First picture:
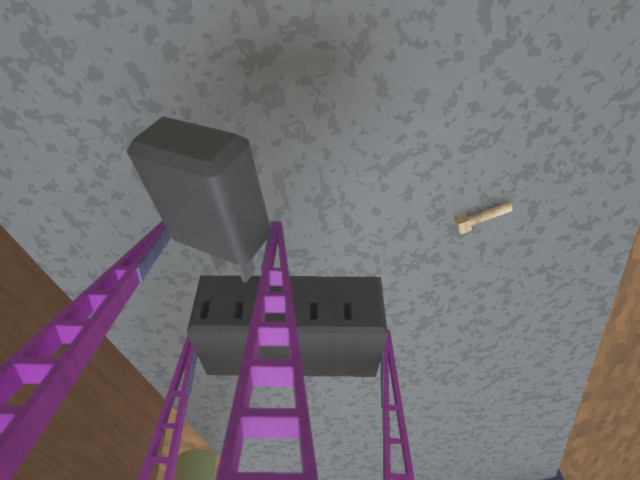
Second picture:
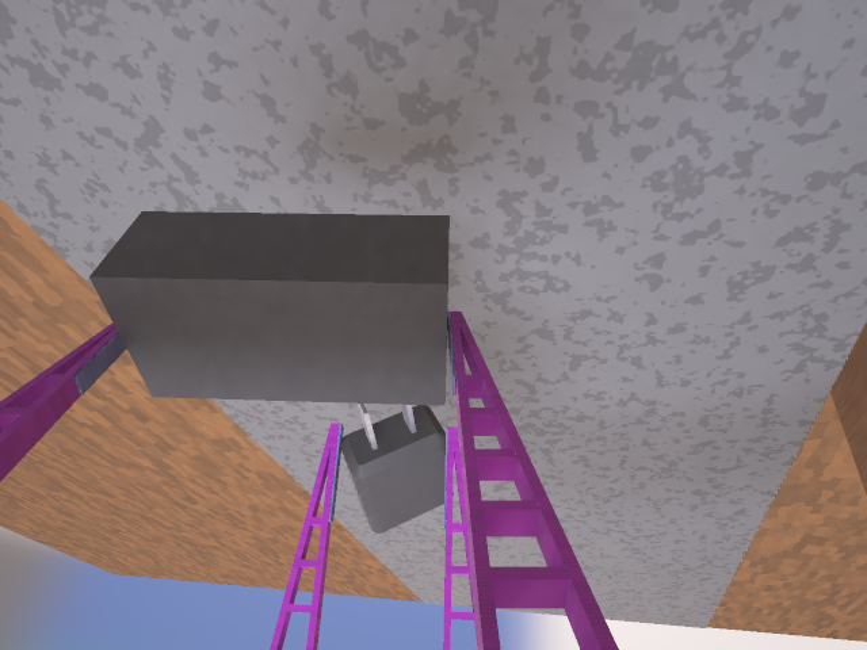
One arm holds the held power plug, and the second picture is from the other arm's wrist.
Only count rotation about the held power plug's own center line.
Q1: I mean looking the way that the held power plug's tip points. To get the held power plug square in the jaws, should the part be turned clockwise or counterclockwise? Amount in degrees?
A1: Counterclockwise, 27°
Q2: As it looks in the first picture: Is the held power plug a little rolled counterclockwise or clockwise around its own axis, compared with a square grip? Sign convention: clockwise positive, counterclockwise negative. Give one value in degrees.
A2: 27
